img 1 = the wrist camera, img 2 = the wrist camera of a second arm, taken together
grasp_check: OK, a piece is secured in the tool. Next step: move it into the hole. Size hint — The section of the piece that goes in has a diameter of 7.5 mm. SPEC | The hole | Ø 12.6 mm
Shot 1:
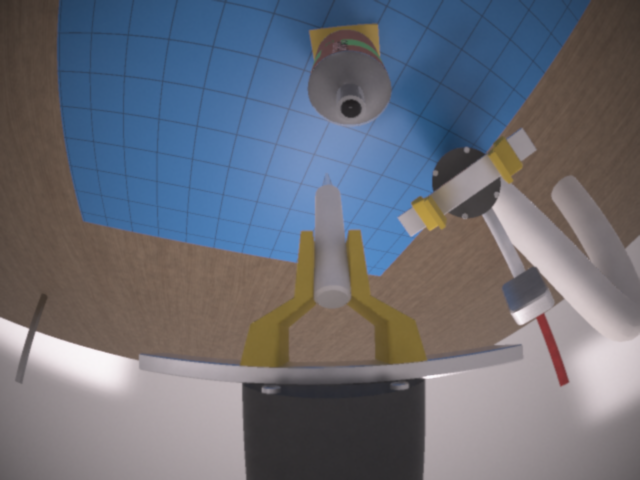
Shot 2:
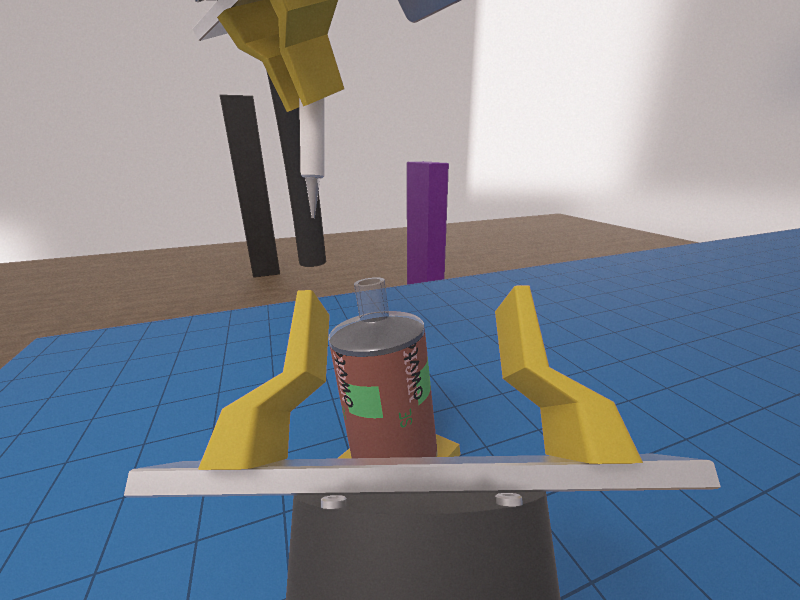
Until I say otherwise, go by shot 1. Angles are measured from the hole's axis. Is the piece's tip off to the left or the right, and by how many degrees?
The left, 4°
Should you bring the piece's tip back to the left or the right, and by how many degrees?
The right, 4°
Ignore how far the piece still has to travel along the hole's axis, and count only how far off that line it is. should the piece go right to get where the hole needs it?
yes
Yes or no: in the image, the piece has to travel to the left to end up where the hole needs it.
No
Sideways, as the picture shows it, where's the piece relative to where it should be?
Too far left
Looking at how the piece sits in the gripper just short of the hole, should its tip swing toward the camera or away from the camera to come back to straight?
Its tip should swing 9° toward the camera.
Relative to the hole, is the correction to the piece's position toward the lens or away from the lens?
Toward the lens
